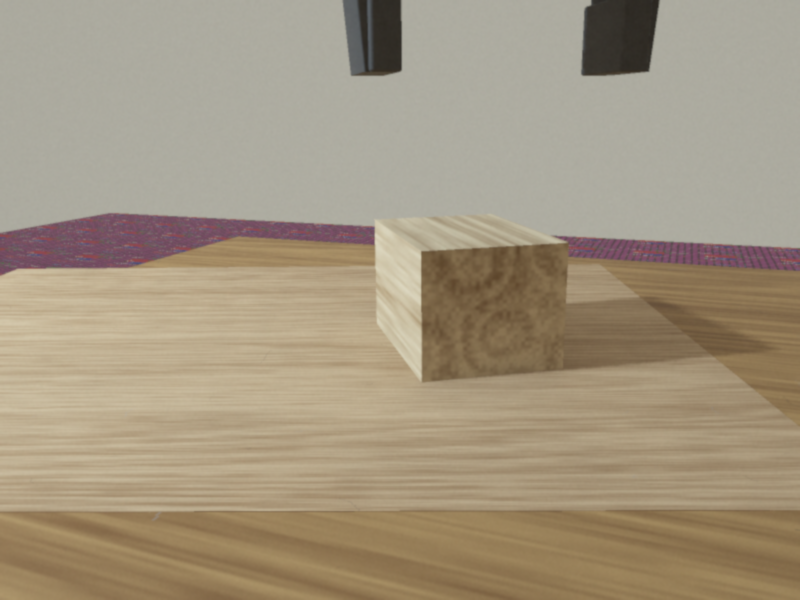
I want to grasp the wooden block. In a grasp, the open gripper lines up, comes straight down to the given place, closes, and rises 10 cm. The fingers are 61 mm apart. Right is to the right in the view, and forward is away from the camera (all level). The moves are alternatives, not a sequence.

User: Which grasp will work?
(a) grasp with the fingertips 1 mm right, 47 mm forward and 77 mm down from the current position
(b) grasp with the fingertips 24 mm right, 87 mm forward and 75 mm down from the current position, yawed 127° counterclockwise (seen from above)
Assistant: (a)

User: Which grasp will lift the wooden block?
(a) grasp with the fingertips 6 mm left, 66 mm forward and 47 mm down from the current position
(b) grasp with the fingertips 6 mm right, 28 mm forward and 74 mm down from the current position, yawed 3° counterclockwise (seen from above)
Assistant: (b)

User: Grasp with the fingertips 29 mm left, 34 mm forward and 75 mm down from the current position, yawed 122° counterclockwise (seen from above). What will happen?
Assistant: It slips out as the fingers close.

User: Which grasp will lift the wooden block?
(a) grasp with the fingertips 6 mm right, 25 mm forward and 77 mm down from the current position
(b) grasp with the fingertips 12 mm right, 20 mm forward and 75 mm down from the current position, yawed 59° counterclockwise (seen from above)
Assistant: (a)

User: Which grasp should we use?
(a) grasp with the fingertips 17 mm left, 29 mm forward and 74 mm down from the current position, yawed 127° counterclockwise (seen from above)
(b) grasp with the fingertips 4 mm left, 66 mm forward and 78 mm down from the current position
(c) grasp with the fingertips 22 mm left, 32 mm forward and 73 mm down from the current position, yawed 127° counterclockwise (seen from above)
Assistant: (b)

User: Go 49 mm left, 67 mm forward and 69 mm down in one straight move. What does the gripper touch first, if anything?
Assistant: The wooden block
